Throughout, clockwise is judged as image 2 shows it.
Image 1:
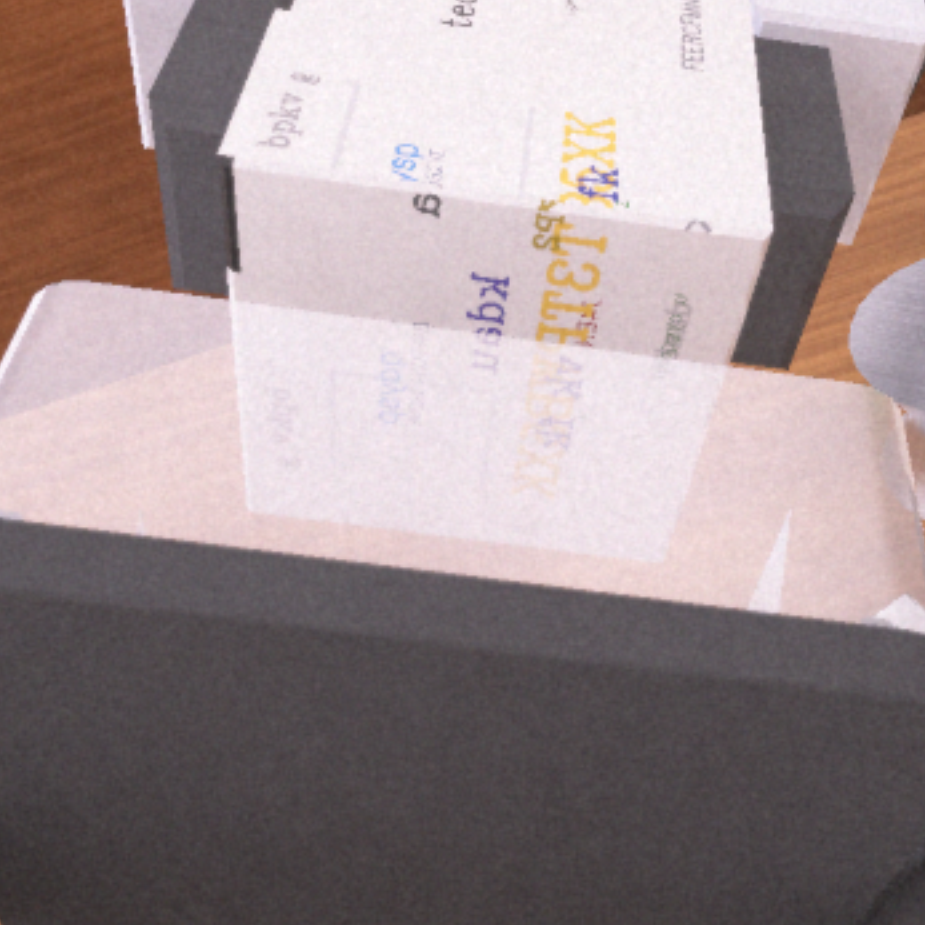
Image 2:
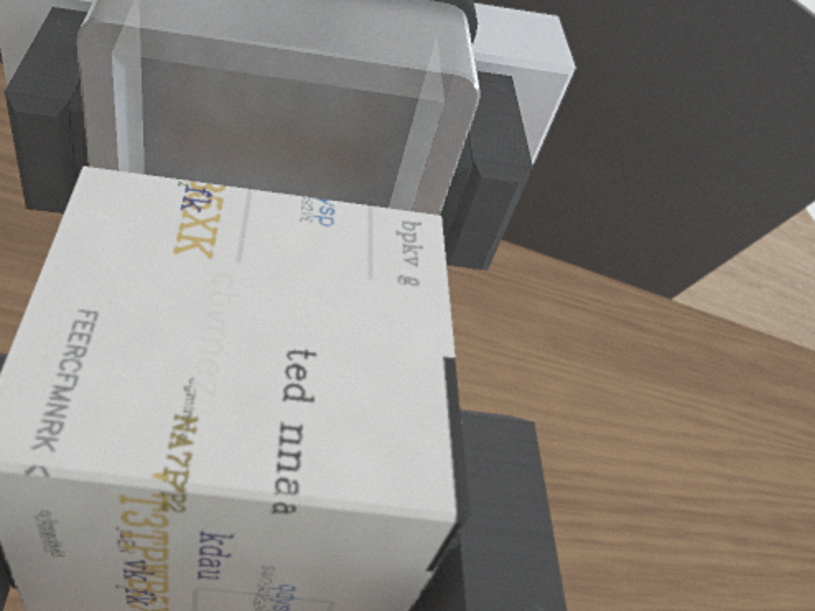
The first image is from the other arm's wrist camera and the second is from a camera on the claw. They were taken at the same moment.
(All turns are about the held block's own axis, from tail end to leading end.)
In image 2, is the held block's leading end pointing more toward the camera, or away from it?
away
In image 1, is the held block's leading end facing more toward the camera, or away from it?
toward
